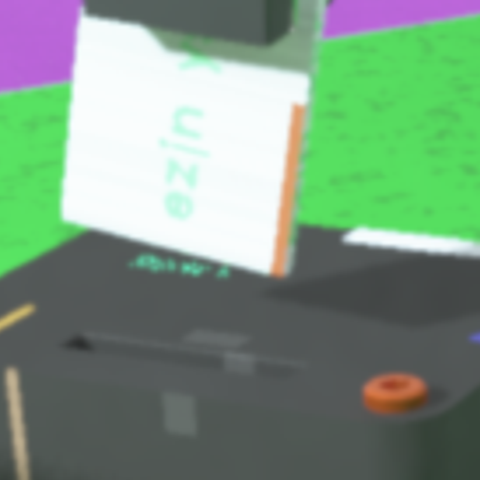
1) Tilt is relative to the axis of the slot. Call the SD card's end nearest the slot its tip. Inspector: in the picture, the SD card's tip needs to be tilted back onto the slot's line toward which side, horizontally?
Right

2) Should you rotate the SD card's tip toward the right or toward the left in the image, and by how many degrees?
Toward the right, 10.6°

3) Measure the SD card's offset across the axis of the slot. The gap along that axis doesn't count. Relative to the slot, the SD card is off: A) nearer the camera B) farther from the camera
B

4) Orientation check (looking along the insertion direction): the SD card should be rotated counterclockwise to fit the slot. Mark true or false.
False

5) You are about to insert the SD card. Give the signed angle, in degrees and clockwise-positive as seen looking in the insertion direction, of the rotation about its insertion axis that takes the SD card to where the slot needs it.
+6.4°

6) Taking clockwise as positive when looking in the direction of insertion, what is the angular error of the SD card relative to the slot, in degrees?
-6.4°
